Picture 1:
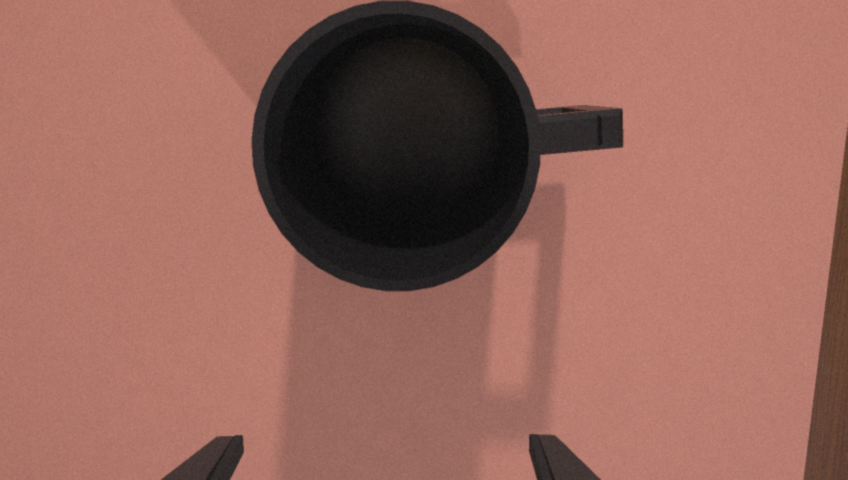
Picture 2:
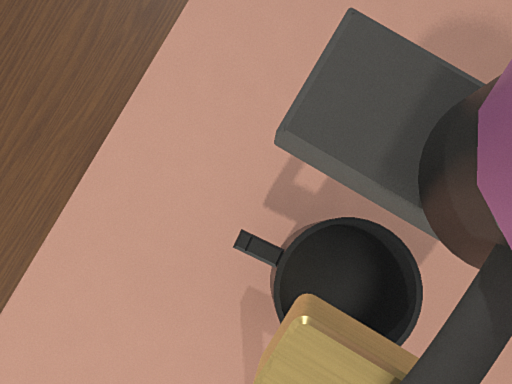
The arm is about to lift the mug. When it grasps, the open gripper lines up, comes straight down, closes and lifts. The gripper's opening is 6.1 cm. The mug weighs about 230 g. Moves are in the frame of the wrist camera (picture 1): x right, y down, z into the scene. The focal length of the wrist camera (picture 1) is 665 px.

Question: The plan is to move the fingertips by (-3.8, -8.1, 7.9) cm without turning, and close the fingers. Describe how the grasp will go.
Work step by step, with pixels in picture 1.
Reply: Open fingertips: (195, 126) and (377, 125)
Their height above the table: 5.7 cm
Way in: clear.
The fingers overlap it by 3.1 cm from their tips.
Width at the pads: 0.3 cm
Once gripped, the pads press on it head-on.
Weight: about 230 g
Center of mass: (418, 138), 4.6 cm horizontally from the middle of where it's gripped
The pads can hold that.
Answer: It's held firmly, and lifts cleanly.
